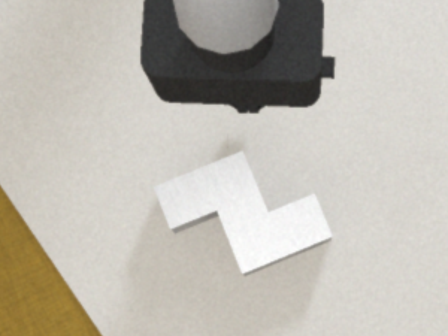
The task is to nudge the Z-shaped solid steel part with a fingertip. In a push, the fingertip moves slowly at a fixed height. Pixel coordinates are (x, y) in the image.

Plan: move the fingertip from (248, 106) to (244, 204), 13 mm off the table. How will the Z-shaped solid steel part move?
It slides along with almost no turn.
